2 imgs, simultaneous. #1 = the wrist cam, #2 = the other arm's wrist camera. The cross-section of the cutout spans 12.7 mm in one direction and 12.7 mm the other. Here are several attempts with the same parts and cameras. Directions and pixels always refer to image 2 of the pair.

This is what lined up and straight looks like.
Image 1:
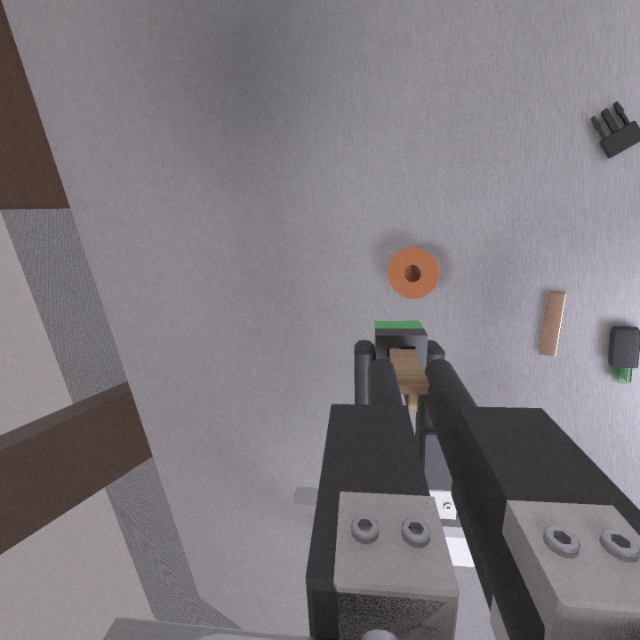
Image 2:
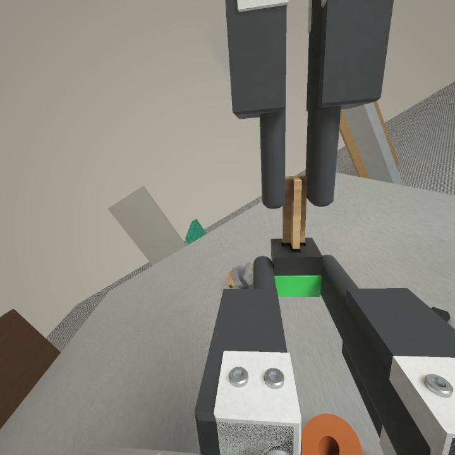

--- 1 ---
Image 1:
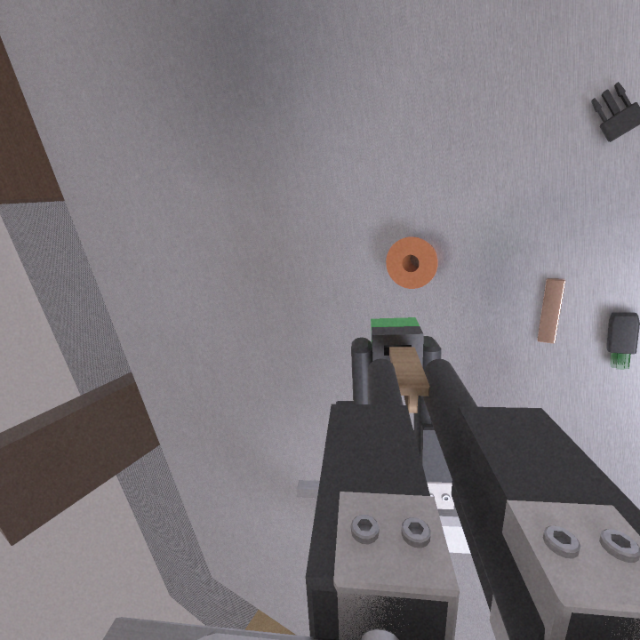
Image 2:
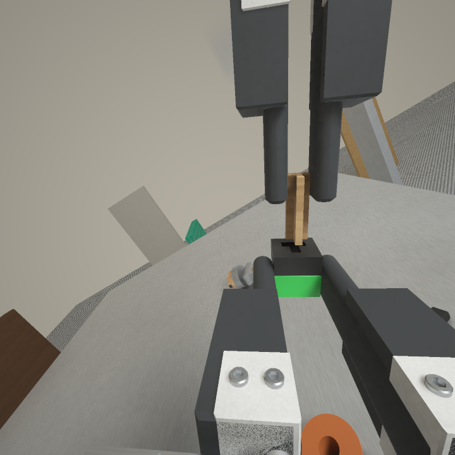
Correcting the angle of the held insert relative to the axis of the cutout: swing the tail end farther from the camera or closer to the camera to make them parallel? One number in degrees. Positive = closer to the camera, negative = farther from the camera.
0
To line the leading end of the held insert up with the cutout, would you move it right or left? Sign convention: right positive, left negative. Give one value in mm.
-1
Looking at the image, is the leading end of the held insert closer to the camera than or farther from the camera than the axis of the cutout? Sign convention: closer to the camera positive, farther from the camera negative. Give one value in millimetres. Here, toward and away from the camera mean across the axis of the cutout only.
-1
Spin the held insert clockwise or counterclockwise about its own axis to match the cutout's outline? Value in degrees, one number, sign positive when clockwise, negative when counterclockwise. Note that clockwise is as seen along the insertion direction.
-1
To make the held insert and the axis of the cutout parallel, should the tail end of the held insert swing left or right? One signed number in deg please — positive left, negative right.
0
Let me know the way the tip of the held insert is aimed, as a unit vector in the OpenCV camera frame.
[0.08, 0.93, 0.35]

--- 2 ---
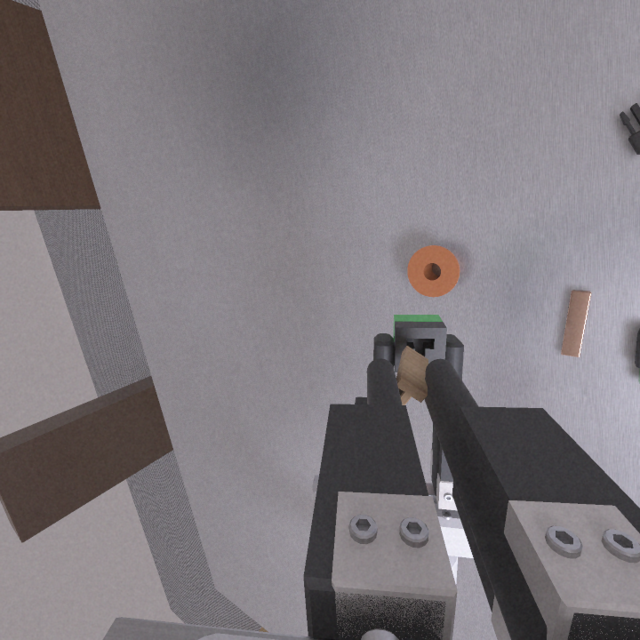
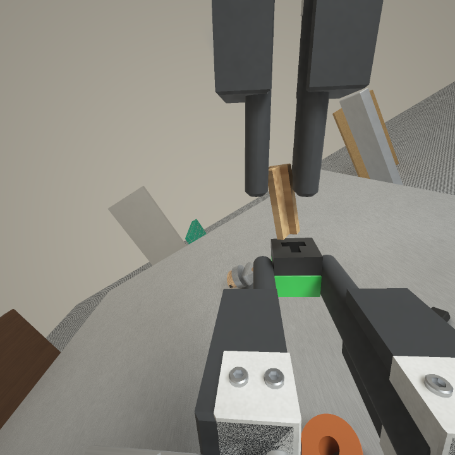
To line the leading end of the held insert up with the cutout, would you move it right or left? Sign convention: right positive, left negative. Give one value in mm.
5
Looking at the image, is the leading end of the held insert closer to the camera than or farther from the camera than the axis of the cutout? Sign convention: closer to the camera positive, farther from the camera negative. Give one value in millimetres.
3
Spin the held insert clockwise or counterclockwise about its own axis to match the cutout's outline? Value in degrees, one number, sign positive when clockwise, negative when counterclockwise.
-32
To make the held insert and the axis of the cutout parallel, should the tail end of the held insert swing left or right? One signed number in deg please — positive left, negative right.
-8
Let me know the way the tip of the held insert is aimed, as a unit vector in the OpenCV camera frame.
[0.22, 0.92, 0.32]

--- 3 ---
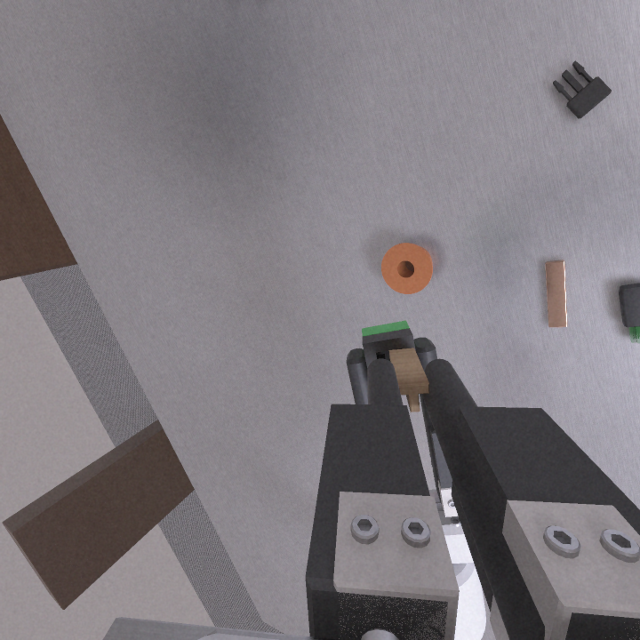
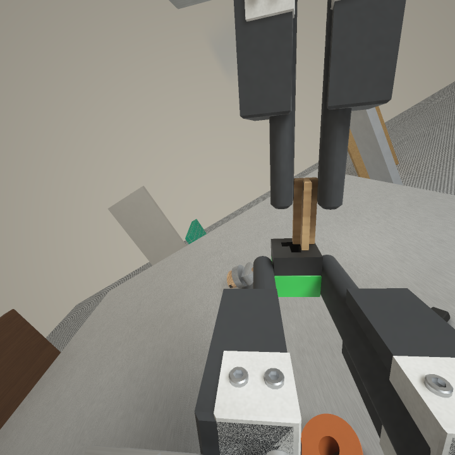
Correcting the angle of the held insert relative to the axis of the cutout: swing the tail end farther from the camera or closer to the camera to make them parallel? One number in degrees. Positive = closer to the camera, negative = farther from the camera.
0
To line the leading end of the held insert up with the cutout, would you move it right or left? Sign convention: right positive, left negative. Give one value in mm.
-5
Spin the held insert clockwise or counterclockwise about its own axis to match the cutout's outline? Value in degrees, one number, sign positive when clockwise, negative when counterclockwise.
-5
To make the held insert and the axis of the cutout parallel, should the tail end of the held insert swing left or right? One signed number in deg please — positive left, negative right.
0
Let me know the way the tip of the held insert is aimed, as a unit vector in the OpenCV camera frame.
[0.08, 0.93, 0.35]

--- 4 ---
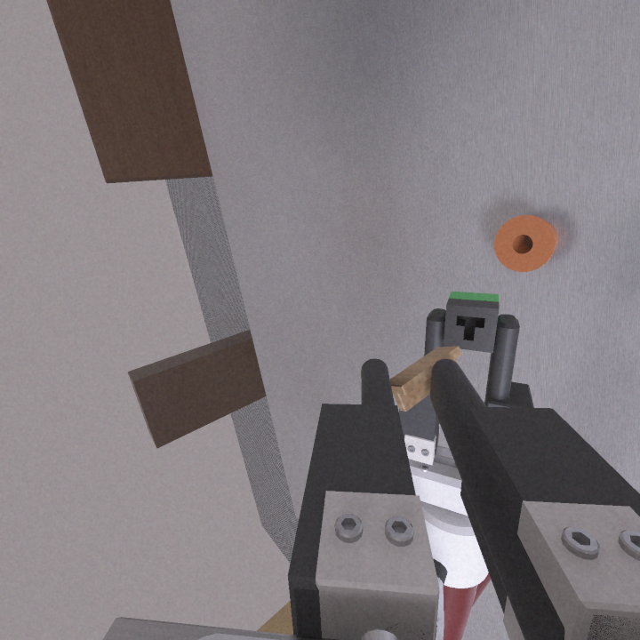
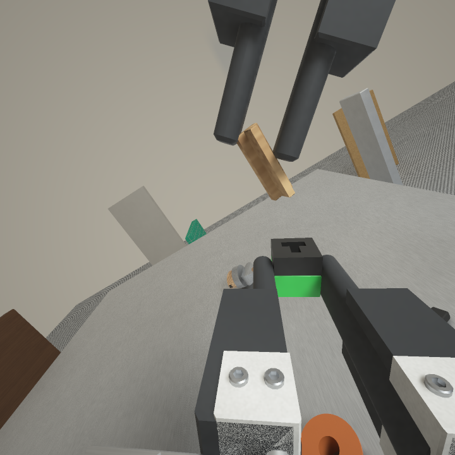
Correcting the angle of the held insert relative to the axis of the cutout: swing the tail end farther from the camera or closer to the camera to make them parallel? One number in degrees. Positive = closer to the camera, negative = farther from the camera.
-13
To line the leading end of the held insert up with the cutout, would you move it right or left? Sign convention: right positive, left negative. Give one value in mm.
4
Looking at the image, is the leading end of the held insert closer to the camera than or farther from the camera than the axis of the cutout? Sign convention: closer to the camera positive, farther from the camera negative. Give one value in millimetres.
3
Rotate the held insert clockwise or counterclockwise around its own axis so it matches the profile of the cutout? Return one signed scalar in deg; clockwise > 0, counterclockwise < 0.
25
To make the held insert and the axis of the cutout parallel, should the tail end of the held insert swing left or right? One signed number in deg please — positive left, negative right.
-27
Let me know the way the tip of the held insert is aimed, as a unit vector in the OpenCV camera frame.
[0.55, 0.75, 0.37]
